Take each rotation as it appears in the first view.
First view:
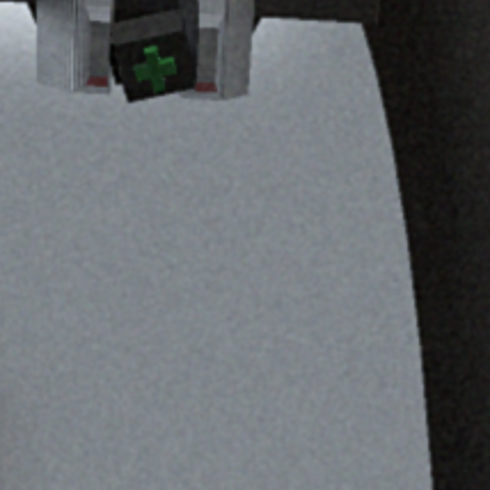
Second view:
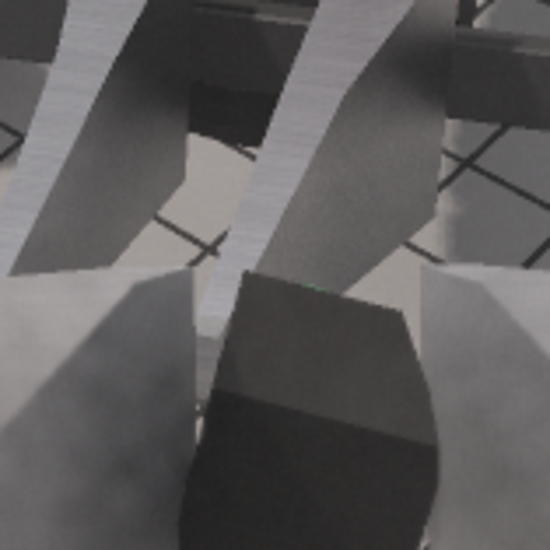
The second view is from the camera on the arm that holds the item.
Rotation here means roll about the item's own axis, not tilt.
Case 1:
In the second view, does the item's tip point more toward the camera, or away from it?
away

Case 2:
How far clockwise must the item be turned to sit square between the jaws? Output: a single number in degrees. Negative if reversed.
15
